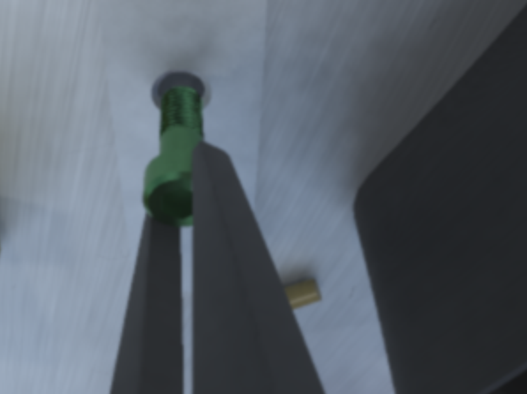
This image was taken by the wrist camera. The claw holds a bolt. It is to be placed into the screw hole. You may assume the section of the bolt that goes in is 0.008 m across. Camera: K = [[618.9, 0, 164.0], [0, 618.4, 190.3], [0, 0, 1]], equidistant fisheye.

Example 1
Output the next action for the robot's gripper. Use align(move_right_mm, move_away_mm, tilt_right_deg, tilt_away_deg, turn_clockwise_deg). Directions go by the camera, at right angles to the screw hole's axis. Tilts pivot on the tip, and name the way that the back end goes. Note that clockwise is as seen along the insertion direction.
align(0.0, 0.0, 0, 0, 0)
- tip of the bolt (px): (181, 102)
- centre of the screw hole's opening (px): (181, 93)
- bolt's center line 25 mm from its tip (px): (181, 195)
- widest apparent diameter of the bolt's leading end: 41 px
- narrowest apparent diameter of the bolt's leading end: 33 px
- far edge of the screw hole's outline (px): (181, 112)
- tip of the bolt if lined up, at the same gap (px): (181, 102)
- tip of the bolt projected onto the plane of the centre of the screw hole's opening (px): (181, 93)
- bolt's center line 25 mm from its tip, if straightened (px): (181, 195)
